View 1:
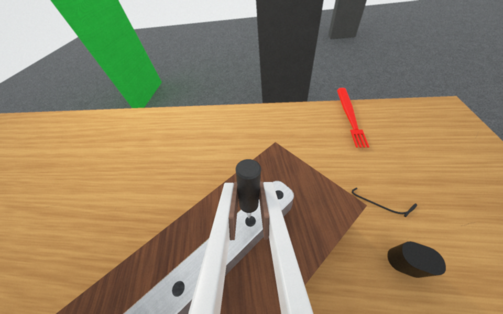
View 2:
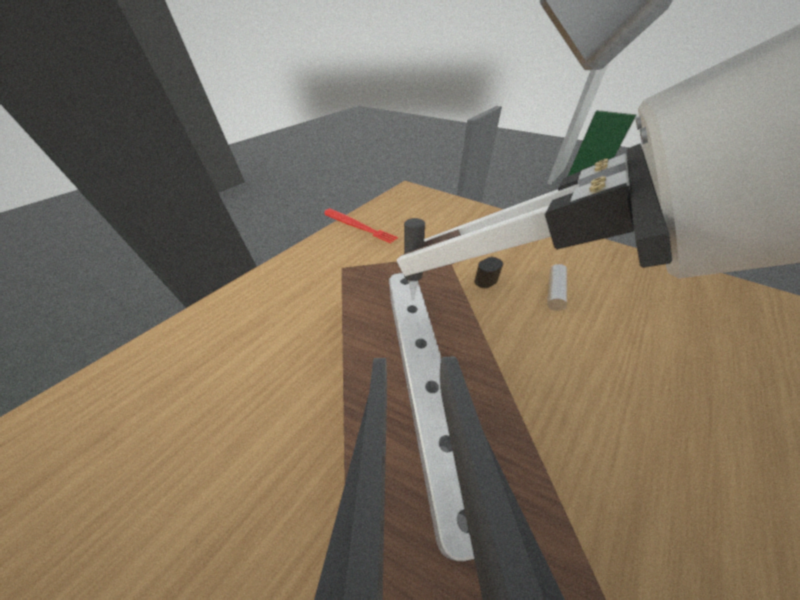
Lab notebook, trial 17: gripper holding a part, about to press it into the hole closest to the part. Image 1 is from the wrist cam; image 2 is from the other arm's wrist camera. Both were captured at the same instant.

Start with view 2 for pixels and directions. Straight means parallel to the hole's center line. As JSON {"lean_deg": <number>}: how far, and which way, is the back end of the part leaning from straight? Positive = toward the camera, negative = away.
{"lean_deg": -7}
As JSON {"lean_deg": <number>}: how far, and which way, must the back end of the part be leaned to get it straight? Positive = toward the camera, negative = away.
{"lean_deg": 7}
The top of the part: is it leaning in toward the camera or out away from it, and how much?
Out away from the camera, 7 degrees
